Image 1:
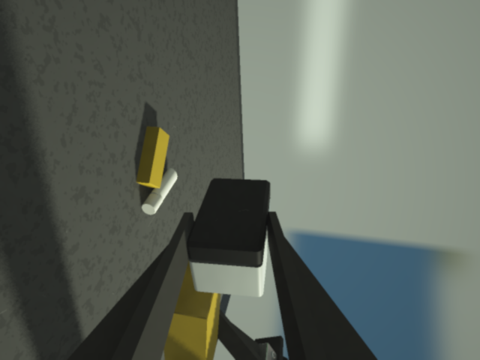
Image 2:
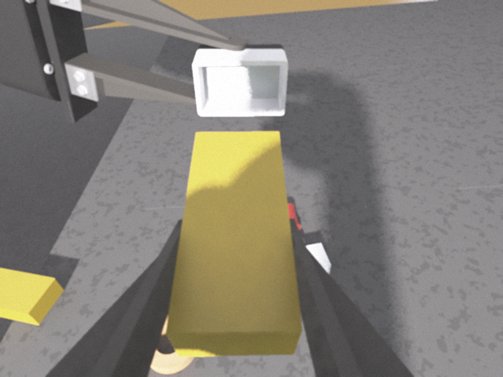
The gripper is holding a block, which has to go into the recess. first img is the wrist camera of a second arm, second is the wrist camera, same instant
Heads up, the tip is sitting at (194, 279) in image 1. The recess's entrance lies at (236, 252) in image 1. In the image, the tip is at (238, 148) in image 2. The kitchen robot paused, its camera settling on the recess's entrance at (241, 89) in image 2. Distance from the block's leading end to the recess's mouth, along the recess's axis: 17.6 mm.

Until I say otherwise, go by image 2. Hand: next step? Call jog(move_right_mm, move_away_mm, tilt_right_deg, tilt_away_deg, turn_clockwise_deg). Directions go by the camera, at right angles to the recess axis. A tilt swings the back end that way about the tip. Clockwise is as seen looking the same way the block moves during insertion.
jog(0.7, -19.9, 0, -8, 0)
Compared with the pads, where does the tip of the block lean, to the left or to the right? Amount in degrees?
0 deg
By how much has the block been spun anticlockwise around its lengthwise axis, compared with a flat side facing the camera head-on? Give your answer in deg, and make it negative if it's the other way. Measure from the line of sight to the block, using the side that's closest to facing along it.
2
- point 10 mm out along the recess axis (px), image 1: (237, 268)
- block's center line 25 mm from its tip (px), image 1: (194, 311)
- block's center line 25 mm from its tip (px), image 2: (237, 190)
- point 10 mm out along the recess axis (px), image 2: (240, 99)
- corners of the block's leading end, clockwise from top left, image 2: (197, 132), (277, 131), (275, 163), (202, 164)
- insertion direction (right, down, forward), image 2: [-0.02, -0.65, 0.76]
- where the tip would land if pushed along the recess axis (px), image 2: (238, 128)
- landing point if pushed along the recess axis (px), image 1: (189, 251)
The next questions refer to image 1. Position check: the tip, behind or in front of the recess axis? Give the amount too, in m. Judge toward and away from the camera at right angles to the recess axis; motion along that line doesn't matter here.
behind, 0.0049 m
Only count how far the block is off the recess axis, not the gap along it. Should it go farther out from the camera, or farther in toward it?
Farther in toward the camera, 4.9 mm.
